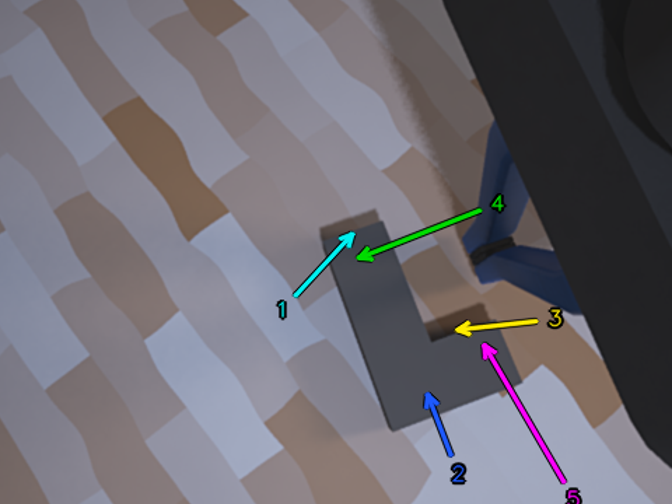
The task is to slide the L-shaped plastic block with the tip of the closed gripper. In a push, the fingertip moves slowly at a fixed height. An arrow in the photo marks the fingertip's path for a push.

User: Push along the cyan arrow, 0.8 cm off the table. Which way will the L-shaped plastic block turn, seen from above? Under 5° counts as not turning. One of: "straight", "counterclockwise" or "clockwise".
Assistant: clockwise
